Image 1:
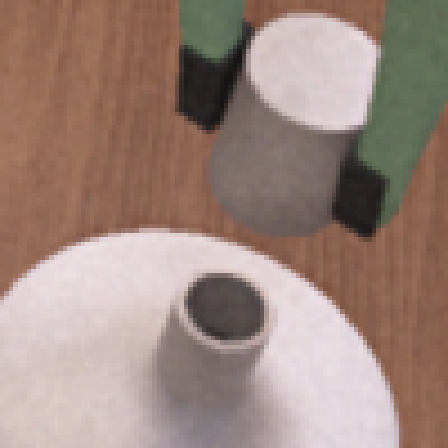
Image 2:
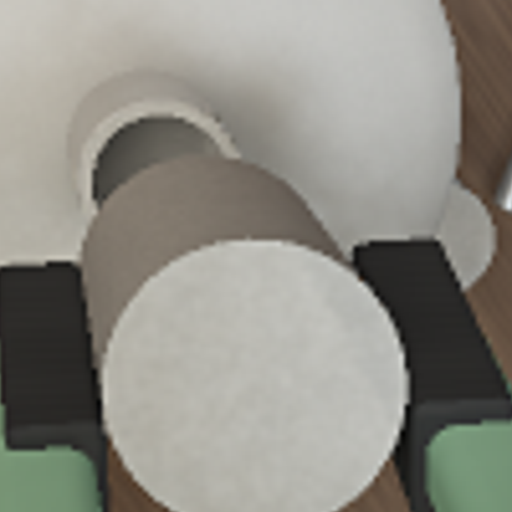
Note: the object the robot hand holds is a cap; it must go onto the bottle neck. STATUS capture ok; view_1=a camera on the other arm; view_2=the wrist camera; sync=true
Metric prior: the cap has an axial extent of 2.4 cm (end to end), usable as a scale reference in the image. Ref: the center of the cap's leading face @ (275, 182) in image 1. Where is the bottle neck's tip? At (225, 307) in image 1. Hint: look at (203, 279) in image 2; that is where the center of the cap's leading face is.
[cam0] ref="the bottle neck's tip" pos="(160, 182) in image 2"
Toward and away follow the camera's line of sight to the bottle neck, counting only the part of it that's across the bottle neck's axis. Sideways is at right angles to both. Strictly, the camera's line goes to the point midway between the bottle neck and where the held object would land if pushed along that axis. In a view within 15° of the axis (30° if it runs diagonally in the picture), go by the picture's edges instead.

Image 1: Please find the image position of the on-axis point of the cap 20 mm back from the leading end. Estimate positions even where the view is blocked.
(313, 88)
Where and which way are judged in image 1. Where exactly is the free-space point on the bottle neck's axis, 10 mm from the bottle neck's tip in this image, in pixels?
(241, 267)
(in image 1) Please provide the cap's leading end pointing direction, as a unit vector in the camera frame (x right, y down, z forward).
[-0.06, 0.64, 0.77]
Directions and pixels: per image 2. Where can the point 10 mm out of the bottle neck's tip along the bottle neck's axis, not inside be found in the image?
(173, 211)
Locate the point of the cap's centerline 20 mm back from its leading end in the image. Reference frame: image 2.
(245, 368)
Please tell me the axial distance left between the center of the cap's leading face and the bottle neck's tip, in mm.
30 mm
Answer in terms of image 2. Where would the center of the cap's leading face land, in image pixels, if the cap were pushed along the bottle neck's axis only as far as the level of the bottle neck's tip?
(160, 182)
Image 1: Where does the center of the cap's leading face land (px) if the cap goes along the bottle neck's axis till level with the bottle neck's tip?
(225, 307)
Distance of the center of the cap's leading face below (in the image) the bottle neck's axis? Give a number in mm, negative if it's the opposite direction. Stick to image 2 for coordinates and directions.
0
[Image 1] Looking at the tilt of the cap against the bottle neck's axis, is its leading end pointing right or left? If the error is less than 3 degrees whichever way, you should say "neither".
neither
